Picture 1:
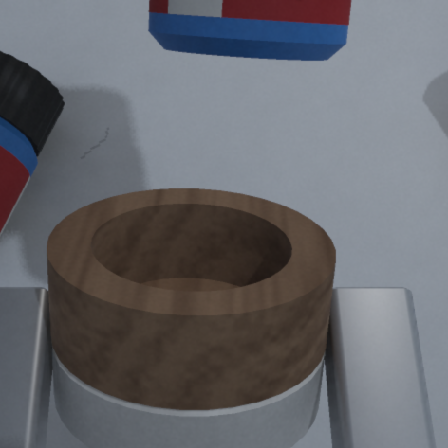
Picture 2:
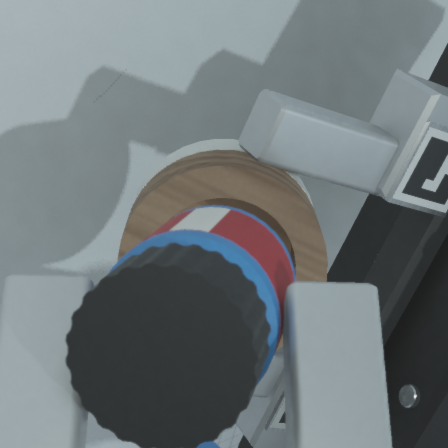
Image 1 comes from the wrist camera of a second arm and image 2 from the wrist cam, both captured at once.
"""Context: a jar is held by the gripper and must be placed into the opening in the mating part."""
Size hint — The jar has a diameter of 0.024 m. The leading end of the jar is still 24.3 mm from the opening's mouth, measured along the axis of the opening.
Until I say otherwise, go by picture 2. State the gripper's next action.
Swing the jar's rear end 10° right and 6° away from the camera, pivoting on its leading end. Move the jar 6.6 mm away from the camera. Then push it straight in.
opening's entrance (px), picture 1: [191, 243]
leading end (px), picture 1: [245, 53]
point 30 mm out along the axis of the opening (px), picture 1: [199, 10]
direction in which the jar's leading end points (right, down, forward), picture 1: [-0.06, 0.96, 0.29]
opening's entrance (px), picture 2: [222, 269]
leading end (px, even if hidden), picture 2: [218, 280]
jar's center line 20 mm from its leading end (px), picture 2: [193, 314]
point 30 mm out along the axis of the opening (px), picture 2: [222, 334]
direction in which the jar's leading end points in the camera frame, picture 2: [0.22, -0.25, 0.94]
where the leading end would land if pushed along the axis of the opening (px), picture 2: [218, 233]
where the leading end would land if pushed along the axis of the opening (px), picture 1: [235, 234]

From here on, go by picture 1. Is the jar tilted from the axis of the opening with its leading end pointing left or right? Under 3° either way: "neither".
neither

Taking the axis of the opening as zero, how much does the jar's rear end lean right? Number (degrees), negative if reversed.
1
